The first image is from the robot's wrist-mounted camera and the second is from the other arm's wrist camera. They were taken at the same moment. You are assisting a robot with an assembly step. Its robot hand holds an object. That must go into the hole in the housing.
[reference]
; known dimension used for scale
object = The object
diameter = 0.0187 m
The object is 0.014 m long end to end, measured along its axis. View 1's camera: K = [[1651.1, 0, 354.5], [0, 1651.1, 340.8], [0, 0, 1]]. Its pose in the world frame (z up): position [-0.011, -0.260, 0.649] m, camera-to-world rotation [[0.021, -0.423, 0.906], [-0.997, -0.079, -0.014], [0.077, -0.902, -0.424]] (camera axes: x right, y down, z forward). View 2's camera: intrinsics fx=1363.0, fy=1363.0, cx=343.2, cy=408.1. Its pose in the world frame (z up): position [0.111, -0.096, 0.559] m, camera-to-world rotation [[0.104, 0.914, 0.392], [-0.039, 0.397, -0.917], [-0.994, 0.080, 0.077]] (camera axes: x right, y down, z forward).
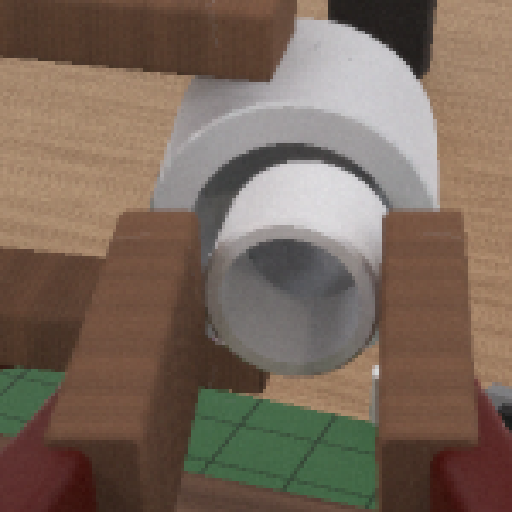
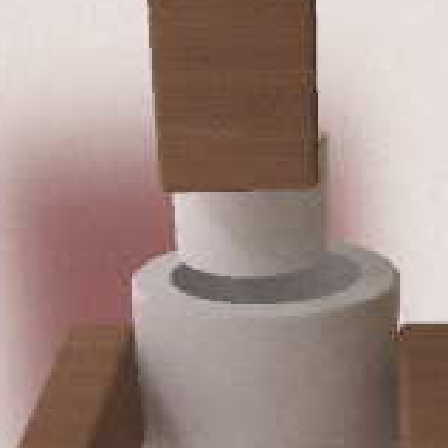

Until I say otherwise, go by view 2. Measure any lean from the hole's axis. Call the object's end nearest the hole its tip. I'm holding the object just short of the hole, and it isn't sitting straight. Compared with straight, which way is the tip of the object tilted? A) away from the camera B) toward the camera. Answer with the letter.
A

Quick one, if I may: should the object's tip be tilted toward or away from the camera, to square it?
Toward

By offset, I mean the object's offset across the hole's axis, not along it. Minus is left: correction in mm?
1 mm

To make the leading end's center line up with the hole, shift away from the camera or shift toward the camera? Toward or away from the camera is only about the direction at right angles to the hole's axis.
Toward

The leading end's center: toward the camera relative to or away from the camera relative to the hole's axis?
Away
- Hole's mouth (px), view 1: (293, 240)
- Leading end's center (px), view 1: (309, 239)
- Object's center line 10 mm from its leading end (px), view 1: (296, 282)
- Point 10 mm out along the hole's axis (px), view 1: (287, 283)
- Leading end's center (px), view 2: (253, 247)
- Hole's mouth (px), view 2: (266, 273)
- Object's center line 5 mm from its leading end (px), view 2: (251, 209)
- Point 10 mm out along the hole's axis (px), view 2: (263, 193)
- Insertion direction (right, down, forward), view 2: [0.01, 0.92, 0.40]
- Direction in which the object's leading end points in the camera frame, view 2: [0.01, 0.88, 0.48]
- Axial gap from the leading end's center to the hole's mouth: 3 mm
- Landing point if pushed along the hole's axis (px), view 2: (254, 268)
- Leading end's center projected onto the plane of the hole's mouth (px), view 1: (311, 228)
